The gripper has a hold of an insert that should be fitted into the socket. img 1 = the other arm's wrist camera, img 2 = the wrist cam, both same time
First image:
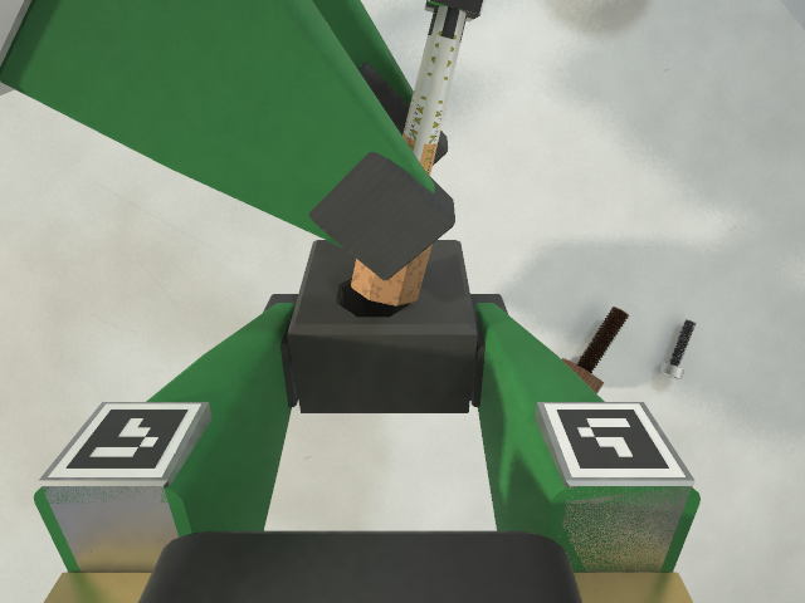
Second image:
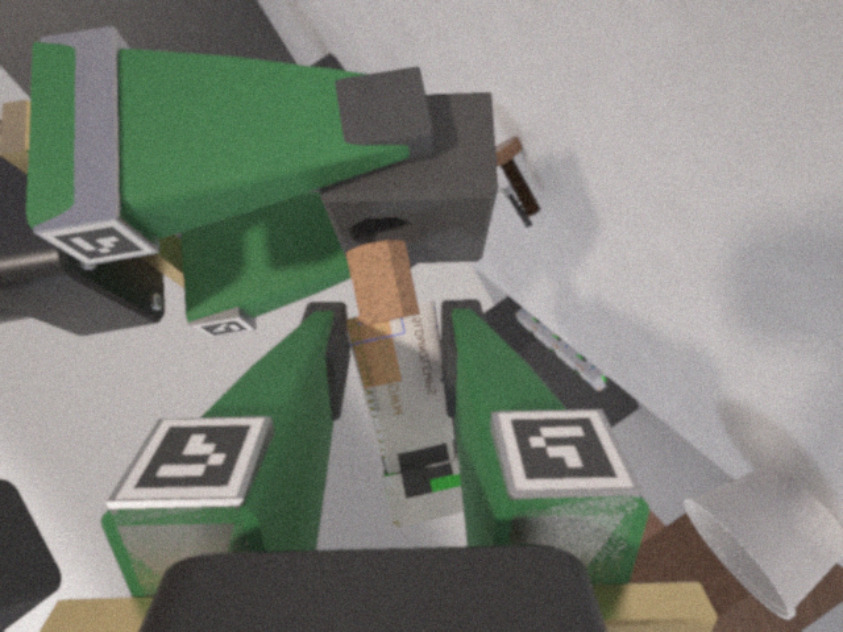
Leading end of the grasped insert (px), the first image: (384, 289)
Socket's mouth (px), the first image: (375, 293)
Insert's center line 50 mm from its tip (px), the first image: (436, 72)
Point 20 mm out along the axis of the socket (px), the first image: (372, 223)
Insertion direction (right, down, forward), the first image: [0.00, 0.80, 0.60]
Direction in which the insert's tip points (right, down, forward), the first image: [-0.23, 0.88, 0.43]
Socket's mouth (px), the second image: (384, 233)
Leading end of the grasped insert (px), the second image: (375, 248)
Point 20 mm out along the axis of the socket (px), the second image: (385, 302)
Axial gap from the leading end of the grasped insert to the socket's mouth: 0.003 m
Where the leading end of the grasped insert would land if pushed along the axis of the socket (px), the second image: (375, 237)
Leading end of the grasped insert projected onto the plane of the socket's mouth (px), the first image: (384, 300)
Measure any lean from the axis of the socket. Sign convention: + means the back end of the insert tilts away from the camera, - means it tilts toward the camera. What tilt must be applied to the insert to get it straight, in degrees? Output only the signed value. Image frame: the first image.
-10
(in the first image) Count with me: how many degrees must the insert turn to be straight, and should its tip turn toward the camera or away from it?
10 degrees, away from the camera.
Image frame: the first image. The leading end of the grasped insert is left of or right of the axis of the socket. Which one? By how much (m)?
Right, 0.002 m
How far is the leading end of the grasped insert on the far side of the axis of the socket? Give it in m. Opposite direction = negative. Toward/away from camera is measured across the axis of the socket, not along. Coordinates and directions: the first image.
-0.003
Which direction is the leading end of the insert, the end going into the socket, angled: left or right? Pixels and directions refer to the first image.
left
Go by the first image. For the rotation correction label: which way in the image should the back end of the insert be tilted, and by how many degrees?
Left, 14°
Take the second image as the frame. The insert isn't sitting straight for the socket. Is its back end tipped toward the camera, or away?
Away
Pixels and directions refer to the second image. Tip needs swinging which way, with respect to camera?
Away from the camera.
